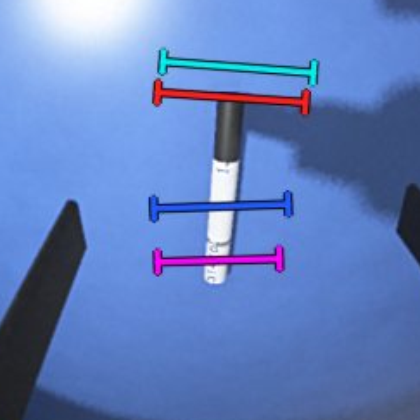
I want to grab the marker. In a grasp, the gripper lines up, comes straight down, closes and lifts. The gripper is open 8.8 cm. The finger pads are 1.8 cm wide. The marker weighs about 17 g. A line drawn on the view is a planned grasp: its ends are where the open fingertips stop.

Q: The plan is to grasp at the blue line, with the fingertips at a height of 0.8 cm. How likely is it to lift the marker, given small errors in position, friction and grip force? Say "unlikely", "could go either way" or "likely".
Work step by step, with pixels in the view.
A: Open fingertips: (153, 208) and (288, 204)
Way in: clear.
The fingers overlap it by 0.8 cm from their tips.
Width at the pads: 1.6 cm
Once gripped, the pads press on it about 5° from head-on.
Weight: about 17 g
Center of mass: (222, 198), 0.7 cm horizontally from the middle of where it's gripped
The pads can hold that.
Answer: likely
